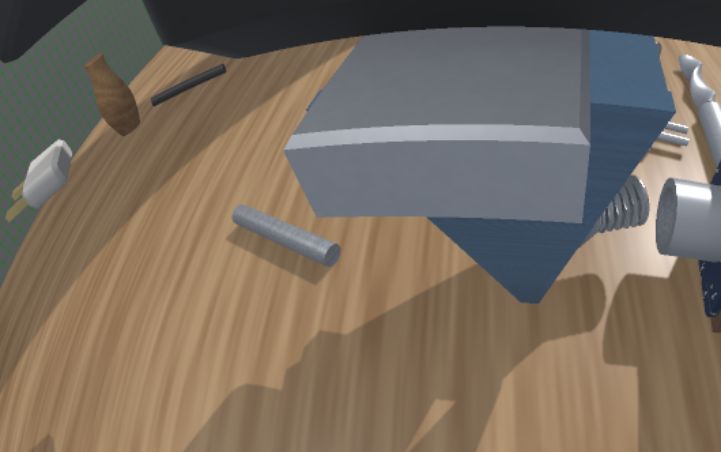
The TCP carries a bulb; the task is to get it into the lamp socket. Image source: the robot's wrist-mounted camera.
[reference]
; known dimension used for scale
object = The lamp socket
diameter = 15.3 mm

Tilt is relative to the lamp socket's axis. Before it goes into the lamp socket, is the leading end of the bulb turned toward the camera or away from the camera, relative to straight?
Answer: away

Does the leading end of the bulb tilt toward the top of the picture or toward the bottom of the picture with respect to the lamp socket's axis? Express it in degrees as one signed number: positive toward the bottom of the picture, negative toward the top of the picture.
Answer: -15

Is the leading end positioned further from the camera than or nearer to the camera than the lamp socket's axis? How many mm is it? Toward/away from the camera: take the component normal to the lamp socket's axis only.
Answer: Further, 3 mm

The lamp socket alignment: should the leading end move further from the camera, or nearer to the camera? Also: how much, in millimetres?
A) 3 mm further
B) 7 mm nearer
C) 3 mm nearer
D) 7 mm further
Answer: C
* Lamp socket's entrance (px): x=665, y=215
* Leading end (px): x=637, y=200
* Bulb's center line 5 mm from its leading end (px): x=620, y=202
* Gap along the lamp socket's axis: 7 mm
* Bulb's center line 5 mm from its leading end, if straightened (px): x=619, y=197
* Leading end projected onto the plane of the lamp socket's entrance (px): x=664, y=203
